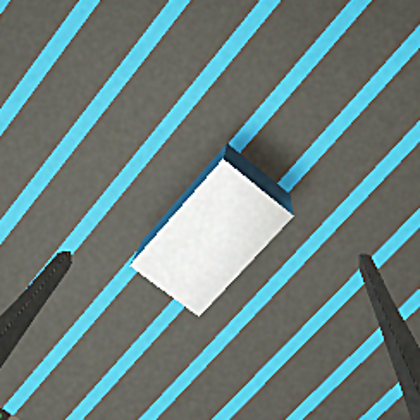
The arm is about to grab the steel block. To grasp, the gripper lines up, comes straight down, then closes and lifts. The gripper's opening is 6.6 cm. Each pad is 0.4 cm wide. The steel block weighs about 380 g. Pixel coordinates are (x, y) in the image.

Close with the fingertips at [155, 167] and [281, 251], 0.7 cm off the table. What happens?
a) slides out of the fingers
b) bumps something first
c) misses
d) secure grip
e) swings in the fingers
d
